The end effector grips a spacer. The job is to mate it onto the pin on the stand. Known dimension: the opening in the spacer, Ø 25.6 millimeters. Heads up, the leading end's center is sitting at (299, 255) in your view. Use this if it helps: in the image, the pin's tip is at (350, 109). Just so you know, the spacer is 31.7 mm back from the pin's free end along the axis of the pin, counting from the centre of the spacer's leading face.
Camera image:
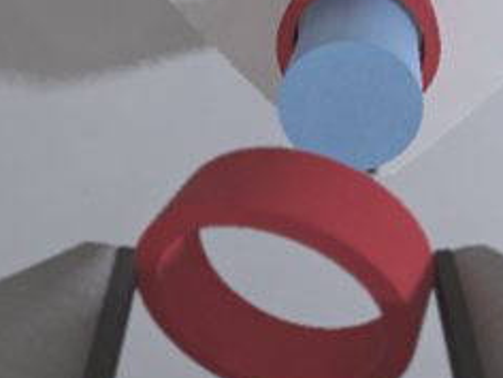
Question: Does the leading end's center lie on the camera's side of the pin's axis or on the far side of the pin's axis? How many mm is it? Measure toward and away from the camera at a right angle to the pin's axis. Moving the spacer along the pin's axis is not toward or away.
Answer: far side, 5 mm
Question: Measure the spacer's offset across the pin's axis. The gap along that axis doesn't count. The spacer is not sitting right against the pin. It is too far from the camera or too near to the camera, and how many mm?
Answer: Too far from the camera, by 5 mm.
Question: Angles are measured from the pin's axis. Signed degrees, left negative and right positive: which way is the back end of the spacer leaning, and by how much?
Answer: -11°
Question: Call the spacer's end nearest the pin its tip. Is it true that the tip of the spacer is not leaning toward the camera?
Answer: No
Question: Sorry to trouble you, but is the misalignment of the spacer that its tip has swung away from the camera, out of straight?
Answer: No
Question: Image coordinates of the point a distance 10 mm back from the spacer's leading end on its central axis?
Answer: (268, 312)
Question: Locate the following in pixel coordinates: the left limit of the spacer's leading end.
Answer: (177, 212)
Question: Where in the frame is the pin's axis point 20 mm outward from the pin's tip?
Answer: (340, 174)
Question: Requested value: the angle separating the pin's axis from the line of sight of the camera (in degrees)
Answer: 26°
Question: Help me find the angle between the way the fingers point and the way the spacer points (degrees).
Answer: 20°
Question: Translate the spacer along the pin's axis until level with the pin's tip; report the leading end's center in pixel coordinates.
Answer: (325, 134)
